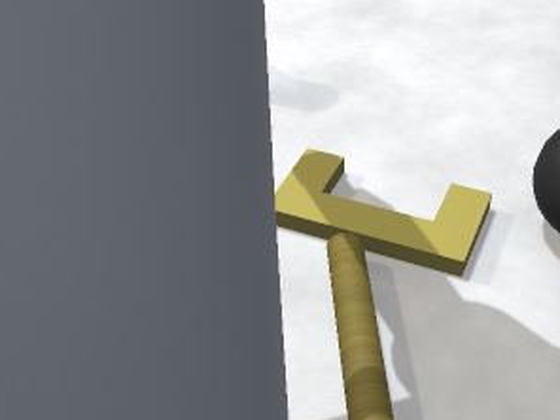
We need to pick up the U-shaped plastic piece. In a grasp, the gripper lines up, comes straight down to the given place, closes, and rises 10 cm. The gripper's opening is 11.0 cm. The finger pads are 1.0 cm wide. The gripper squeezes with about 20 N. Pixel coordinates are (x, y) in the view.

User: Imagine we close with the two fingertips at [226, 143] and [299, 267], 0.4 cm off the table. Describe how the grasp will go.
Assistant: A finger catches its edge, and pushes it aside.
